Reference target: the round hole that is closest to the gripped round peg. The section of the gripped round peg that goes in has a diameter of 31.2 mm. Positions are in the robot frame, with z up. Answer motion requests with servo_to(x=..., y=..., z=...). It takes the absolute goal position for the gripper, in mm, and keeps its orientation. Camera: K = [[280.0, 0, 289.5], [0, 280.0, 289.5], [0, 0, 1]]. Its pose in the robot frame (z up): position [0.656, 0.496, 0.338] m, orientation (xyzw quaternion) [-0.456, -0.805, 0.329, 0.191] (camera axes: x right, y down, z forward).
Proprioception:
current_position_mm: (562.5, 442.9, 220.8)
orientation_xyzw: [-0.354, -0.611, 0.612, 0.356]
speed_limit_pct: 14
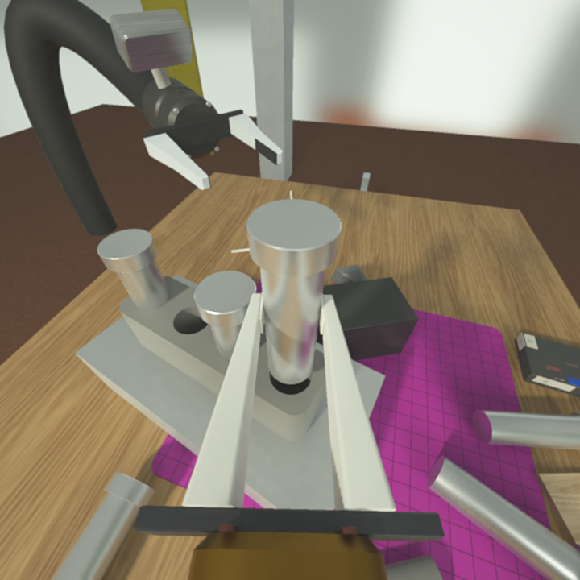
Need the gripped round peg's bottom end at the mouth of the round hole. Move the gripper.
servo_to(x=562.7, y=443.1, z=206.0)

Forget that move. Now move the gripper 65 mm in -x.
servo_to(x=497.5, y=442.9, z=220.8)
